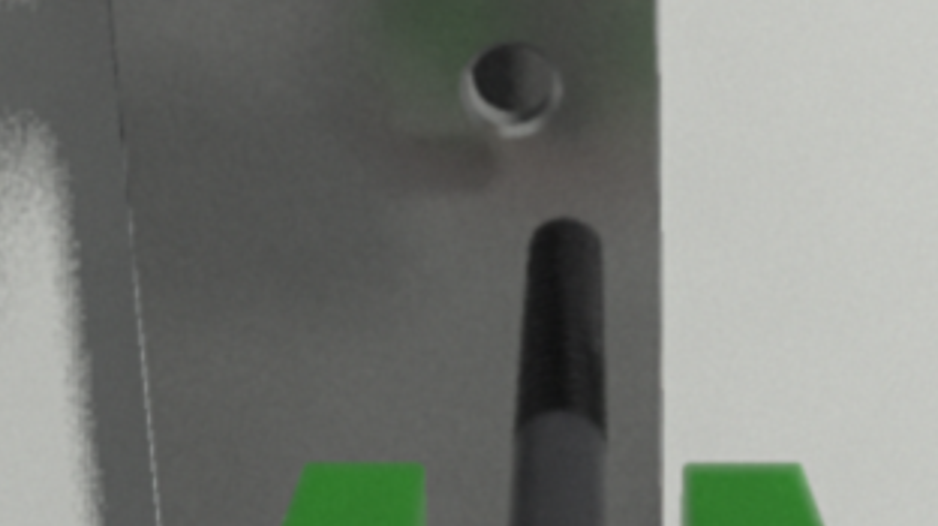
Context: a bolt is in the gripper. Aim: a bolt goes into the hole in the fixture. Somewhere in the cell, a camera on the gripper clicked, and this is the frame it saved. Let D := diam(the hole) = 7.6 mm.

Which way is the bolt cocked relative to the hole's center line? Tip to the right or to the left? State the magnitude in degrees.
1° right
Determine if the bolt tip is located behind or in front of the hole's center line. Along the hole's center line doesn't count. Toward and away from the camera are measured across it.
Behind
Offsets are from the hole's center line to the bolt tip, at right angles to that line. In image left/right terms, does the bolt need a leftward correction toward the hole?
Yes
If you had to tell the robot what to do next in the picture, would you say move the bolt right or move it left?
I'd say move it left.
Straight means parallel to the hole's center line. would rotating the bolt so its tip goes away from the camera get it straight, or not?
yes
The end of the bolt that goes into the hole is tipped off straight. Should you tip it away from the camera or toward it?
away
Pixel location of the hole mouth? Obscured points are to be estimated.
x=510, y=88
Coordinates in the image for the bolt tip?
x=565, y=247
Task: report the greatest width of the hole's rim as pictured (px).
86
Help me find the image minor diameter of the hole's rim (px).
81
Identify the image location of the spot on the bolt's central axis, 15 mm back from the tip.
x=561, y=386
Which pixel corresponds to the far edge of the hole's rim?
x=509, y=129
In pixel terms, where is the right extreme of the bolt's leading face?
x=601, y=249
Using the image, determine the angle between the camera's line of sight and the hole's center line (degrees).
22
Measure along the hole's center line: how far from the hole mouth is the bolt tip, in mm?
12 mm
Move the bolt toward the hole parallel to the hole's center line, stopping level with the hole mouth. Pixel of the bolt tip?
x=564, y=176
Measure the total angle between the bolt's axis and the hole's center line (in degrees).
7
